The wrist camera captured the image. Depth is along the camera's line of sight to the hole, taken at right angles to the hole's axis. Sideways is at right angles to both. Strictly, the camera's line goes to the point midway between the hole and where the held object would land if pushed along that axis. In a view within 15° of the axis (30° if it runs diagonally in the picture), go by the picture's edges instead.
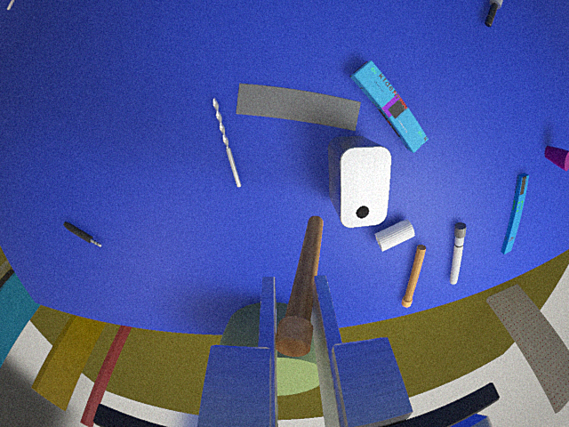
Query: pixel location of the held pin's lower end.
(315, 222)
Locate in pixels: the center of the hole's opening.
(362, 212)
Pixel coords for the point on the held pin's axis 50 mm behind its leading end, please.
(303, 287)
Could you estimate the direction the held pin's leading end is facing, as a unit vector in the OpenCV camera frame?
[0.18, -0.45, 0.88]
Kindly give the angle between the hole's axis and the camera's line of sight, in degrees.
34 degrees
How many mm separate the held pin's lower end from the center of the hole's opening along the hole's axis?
4.7 mm
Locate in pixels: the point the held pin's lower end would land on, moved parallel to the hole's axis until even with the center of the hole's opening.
(314, 218)
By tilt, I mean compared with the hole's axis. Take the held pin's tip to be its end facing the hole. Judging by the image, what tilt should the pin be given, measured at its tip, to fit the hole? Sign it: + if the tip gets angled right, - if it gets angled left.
-11°
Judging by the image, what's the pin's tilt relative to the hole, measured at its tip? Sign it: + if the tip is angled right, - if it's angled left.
11°
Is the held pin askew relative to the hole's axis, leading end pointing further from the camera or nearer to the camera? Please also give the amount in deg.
further, 6 degrees
